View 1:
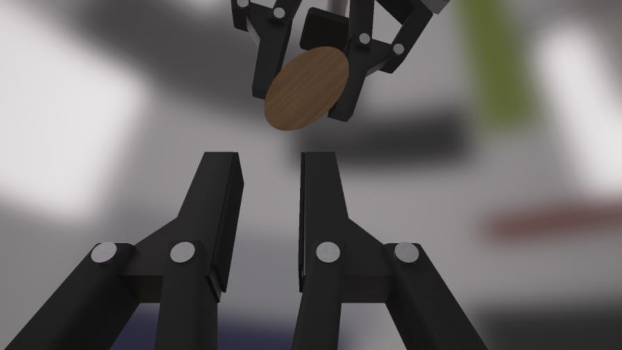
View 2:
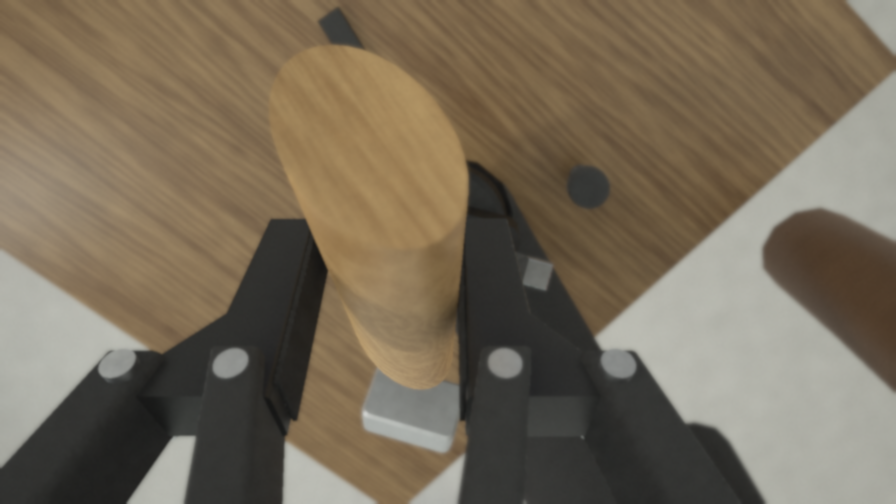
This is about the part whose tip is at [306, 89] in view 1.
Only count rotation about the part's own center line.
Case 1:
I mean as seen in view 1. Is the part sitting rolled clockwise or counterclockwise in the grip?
clockwise
